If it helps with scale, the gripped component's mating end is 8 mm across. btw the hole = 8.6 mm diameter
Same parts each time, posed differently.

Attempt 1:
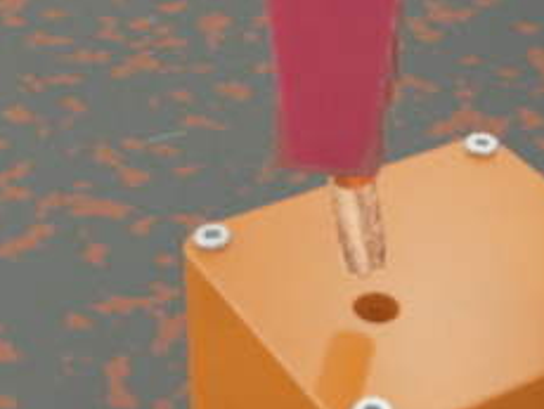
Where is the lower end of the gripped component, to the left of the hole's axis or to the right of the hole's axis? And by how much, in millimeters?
left, 2.8 mm

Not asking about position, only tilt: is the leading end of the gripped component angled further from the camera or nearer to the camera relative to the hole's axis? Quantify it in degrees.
further, 17 deg

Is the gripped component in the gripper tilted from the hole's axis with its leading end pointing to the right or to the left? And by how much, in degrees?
right, 6 deg
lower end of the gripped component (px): (363, 260)
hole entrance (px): (376, 307)
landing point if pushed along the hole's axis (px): (361, 300)

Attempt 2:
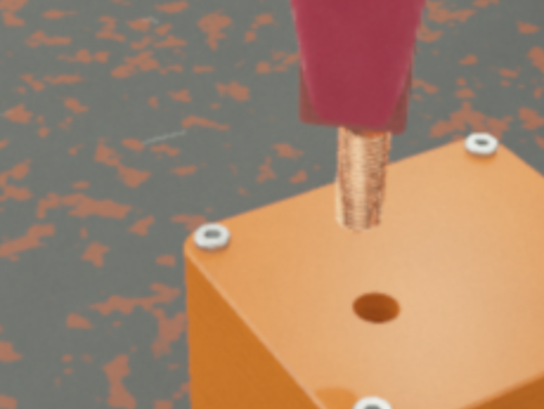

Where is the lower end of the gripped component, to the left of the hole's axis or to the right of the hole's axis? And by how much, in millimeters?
left, 4.0 mm

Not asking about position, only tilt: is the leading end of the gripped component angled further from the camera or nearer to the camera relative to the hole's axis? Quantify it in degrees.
further, 17 deg
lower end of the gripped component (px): (359, 215)
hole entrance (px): (376, 307)
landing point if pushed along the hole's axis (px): (353, 306)

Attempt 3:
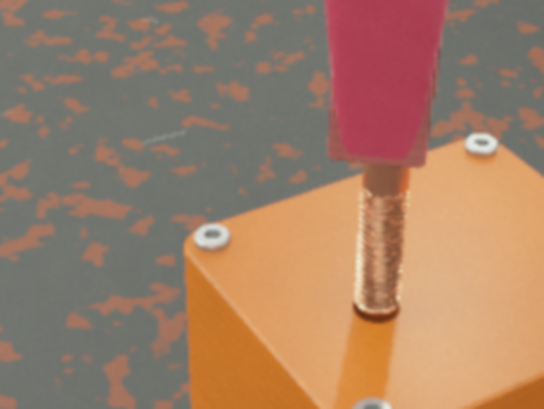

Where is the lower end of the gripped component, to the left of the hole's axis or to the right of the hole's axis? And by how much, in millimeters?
0.0 mm

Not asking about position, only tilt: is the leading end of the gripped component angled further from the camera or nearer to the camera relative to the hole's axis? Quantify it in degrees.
0 deg

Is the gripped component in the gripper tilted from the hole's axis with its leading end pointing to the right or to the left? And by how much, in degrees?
0 deg
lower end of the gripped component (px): (377, 300)
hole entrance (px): (376, 307)
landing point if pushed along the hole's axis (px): (376, 307)

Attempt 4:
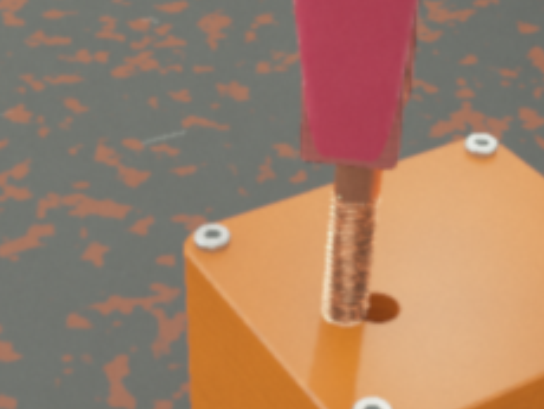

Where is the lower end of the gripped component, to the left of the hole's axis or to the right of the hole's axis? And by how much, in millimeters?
left, 5.6 mm

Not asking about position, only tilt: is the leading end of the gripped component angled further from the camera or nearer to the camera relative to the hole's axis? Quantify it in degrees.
nearer, 5 deg

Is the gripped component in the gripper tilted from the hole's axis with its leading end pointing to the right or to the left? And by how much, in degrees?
left, 2 deg
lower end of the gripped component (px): (343, 314)
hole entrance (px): (376, 307)
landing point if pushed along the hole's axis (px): (343, 316)

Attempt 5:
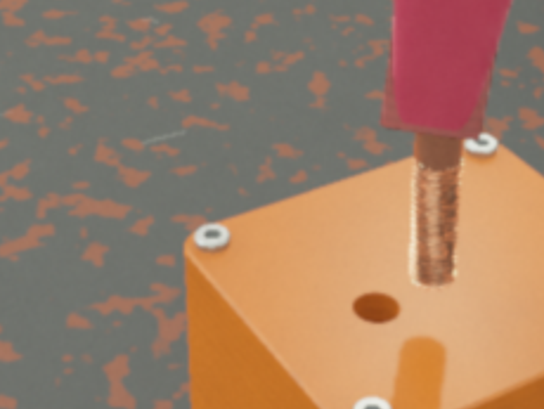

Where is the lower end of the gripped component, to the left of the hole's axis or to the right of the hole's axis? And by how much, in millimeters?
right, 9.1 mm

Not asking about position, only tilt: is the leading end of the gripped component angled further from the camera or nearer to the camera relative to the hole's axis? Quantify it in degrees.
further, 1 deg

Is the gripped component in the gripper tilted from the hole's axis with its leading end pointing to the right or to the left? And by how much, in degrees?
right, 2 deg
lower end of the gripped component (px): (432, 276)
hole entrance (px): (376, 307)
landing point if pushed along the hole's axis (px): (428, 313)

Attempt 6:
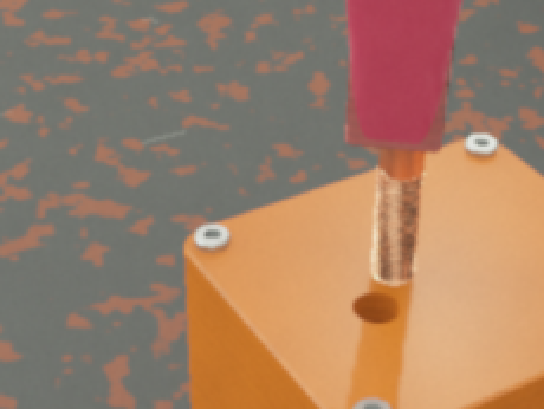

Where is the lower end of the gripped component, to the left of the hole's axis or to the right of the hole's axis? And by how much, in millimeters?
right, 2.4 mm

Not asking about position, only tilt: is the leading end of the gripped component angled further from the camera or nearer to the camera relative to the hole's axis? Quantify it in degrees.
further, 5 deg

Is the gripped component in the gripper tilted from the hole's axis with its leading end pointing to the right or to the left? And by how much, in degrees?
0 deg
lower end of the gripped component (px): (392, 271)
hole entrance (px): (376, 307)
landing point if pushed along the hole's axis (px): (392, 276)

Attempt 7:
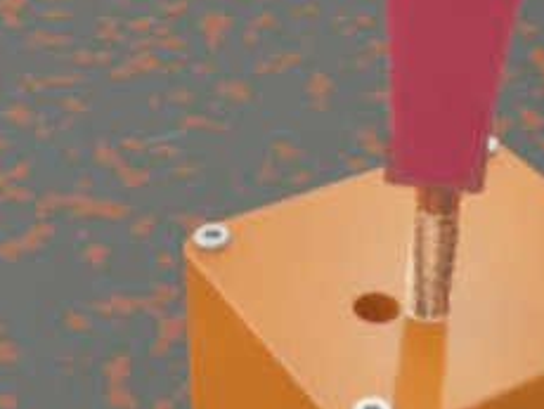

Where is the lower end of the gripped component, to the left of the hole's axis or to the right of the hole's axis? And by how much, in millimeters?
right, 8.9 mm

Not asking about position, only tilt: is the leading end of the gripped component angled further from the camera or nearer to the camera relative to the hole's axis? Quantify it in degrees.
further, 6 deg

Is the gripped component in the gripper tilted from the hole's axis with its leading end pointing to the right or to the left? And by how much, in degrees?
0 deg
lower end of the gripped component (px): (427, 307)
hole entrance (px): (376, 307)
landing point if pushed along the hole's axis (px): (426, 316)
